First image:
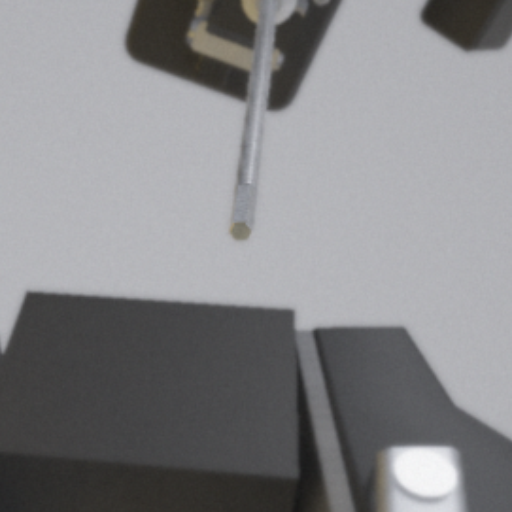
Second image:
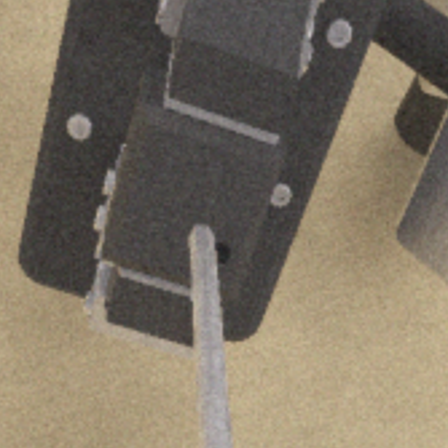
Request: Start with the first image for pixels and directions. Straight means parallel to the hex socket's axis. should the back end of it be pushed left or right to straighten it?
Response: left

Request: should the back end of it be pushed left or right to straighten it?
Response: left

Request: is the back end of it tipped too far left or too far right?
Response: right

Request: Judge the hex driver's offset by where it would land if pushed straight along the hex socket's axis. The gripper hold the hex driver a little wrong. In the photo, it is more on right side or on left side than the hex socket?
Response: Right side

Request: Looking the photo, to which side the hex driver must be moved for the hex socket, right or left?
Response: Left

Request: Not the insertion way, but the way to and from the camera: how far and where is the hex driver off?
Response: 6.2 mm too far from the camera
